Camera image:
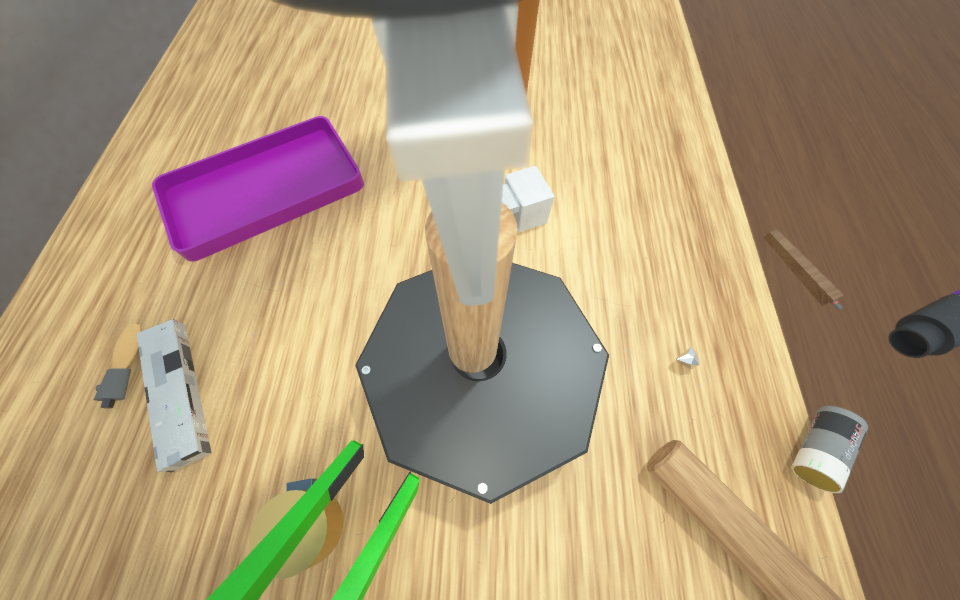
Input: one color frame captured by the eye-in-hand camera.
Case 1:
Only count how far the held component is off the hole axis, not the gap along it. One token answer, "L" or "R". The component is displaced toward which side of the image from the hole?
L
